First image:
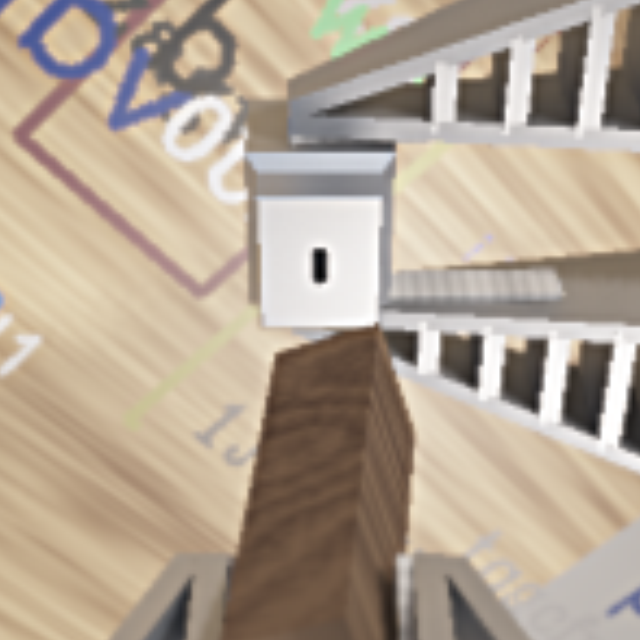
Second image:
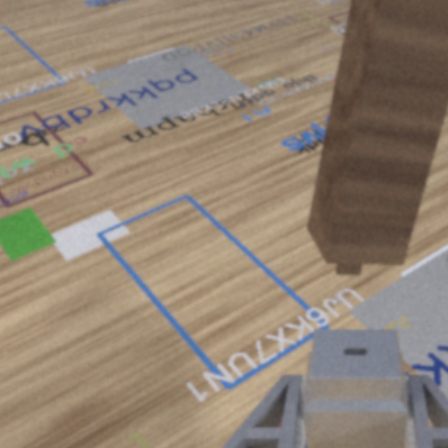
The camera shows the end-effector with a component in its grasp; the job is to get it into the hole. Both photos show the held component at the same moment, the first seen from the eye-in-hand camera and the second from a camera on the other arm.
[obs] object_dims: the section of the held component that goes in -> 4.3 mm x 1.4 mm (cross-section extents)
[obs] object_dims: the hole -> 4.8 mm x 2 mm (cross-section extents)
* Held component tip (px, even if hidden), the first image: [348, 374]
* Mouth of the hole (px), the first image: [319, 266]
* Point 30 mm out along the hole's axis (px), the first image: [319, 427]
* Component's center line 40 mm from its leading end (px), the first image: [322, 572]
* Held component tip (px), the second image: [347, 273]
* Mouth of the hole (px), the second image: [355, 351]
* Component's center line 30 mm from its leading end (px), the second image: [398, 61]
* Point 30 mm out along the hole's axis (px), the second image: [355, 202]
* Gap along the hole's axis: 19 mm
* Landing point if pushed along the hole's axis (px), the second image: [349, 362]
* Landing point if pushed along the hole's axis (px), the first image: [346, 275]
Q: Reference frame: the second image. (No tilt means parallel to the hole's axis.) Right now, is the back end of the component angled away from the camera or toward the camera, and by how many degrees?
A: Away from the camera, 4 degrees
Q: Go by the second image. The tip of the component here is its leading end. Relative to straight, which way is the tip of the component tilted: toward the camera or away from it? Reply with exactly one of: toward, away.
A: toward
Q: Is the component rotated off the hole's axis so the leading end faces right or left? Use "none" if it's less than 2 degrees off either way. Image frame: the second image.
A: Left
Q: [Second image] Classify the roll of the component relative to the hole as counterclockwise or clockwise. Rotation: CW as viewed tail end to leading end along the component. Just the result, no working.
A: Counterclockwise
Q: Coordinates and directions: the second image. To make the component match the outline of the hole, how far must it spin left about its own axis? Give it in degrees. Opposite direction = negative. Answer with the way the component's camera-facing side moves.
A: 19
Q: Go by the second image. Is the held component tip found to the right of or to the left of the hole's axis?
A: Left
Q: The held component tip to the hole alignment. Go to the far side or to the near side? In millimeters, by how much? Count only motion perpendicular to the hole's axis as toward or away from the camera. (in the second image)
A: Far side, 3 mm
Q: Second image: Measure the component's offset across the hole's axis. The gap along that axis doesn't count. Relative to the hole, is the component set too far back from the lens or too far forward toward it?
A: Too far forward toward the lens, 3 mm.
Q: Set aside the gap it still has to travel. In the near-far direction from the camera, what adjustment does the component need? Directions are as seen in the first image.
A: Move it nearer the camera.
